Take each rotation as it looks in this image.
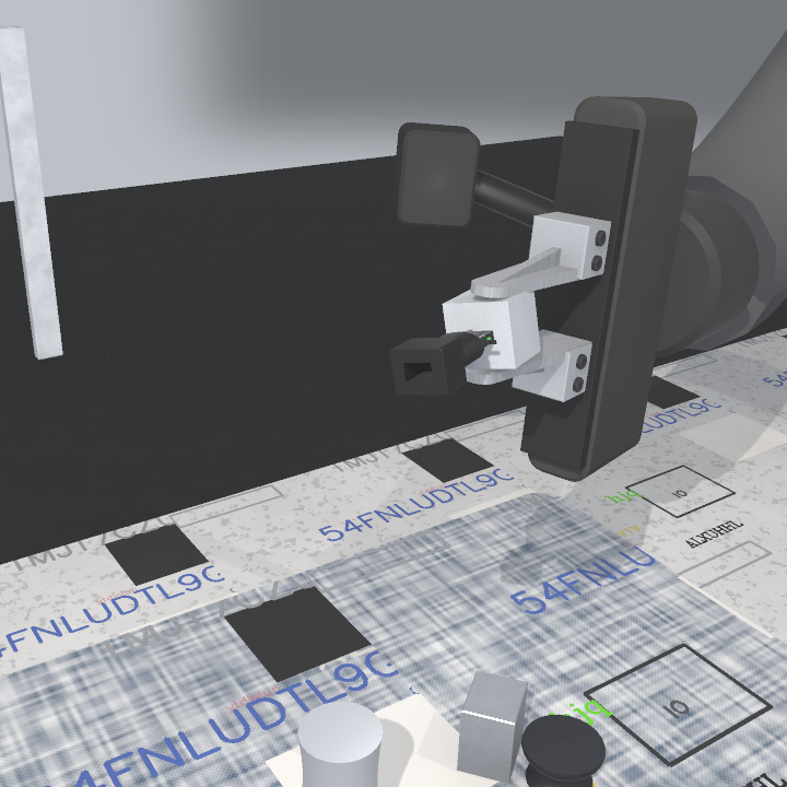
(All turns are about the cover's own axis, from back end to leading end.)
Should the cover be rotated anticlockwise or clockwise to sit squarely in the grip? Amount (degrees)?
13.4 degrees clockwise
